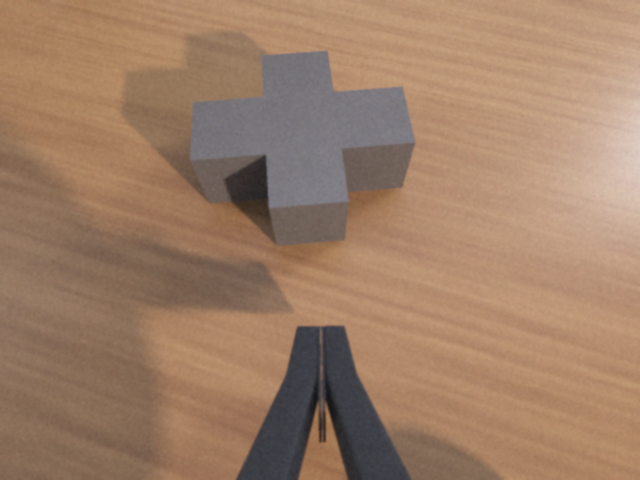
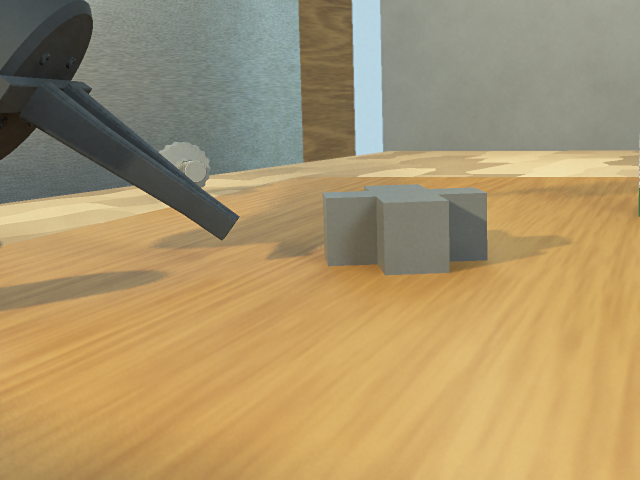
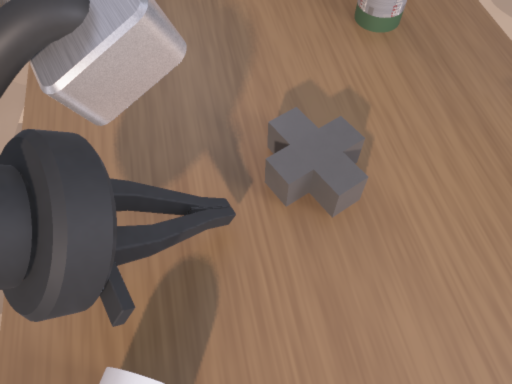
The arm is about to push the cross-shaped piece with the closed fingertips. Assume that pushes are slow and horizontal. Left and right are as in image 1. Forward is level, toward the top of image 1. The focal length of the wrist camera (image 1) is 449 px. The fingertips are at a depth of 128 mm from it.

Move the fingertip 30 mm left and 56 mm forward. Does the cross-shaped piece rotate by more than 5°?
Yes.

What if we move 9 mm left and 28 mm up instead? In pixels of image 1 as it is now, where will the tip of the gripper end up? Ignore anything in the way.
(280, 312)

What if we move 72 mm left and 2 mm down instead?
(72, 342)

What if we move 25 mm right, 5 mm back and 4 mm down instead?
(408, 360)

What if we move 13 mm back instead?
(321, 388)
